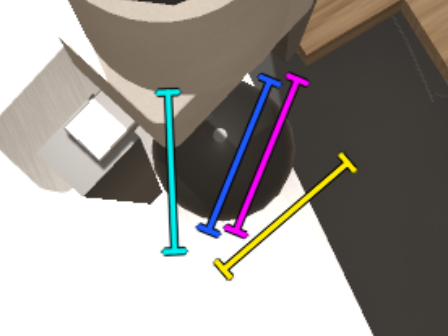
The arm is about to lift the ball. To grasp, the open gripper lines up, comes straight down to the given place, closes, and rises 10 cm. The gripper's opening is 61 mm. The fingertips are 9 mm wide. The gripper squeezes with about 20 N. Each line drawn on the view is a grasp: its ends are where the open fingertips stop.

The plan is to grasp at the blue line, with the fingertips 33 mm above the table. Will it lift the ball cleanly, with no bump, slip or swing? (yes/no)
yes
